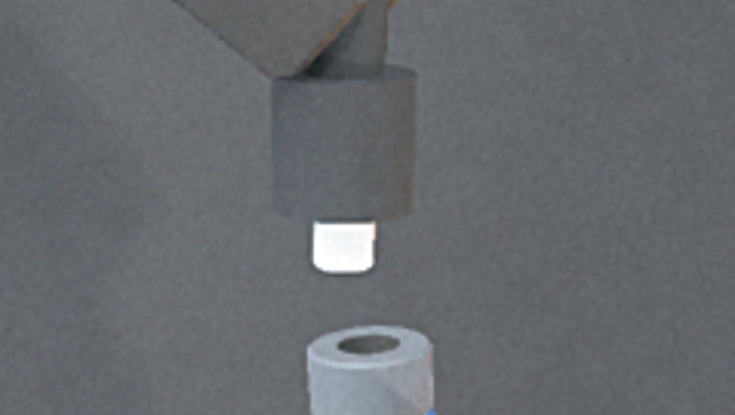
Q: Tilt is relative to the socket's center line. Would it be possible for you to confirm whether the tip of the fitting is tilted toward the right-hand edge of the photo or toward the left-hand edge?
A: It is tilted toward the left-hand edge.
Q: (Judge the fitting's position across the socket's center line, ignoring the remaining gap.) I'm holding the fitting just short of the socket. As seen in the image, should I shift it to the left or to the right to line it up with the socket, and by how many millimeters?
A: To the right, 1.9 mm
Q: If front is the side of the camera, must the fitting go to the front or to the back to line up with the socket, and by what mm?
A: To the back, 3.0 mm.
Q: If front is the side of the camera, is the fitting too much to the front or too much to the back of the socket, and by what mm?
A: Too much to the front, 3.0 mm.
